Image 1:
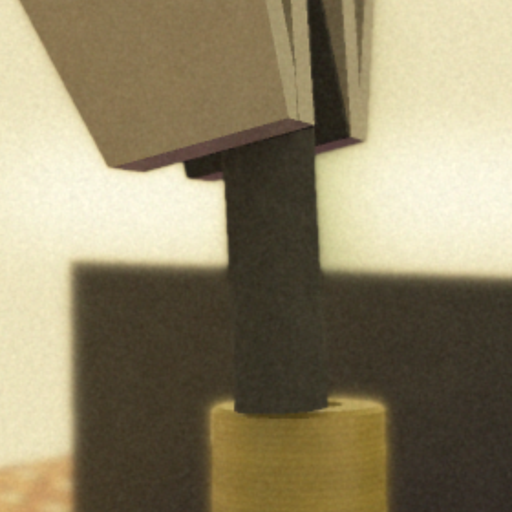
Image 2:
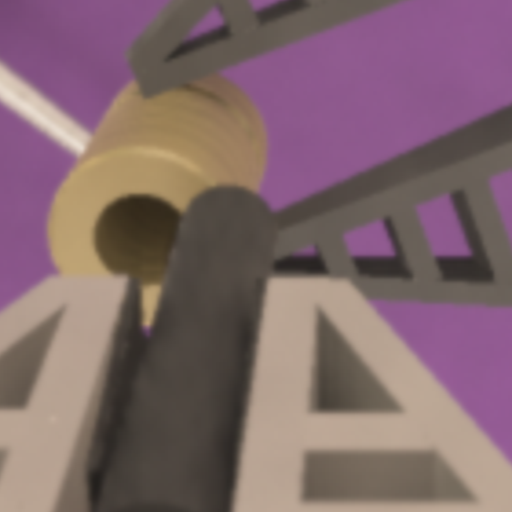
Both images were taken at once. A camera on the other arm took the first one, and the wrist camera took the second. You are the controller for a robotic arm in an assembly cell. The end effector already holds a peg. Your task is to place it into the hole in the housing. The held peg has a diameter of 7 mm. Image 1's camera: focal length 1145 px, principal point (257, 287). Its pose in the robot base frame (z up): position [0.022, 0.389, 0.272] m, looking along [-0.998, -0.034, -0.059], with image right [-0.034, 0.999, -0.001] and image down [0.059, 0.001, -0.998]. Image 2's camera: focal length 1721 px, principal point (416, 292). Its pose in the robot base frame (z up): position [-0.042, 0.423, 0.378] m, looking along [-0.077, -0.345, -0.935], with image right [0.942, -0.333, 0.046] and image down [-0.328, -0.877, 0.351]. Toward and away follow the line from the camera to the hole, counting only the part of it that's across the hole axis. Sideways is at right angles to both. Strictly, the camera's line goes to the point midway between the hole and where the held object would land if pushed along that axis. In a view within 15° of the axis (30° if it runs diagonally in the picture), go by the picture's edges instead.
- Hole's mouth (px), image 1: (297, 404)
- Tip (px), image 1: (281, 408)
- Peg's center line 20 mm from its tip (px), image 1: (267, 140)
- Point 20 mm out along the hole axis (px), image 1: (294, 155)
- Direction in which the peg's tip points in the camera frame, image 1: [0.05, 1.00, 0.01]
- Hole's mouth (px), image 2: (142, 240)
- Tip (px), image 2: (229, 229)
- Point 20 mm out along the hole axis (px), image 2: (91, 354)
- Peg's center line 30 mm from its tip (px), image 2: (184, 429)
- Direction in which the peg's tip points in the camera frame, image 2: [-0.02, -0.41, 0.91]
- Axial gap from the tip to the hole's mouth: 0.3 mm
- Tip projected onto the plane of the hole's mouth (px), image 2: (229, 228)
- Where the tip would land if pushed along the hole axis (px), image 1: (281, 412)
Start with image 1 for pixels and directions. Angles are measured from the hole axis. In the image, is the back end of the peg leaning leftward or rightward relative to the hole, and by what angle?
Leftward, 2°
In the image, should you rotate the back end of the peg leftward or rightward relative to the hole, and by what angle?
Rightward, 2°
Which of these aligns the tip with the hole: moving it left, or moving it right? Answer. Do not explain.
Right
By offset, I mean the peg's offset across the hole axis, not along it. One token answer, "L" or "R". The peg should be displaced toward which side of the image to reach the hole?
R
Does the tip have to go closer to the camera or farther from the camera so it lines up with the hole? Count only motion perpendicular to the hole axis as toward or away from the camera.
Farther
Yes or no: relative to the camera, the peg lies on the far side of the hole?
No
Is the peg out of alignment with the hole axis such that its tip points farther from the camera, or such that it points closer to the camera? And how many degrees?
Farther, 1°
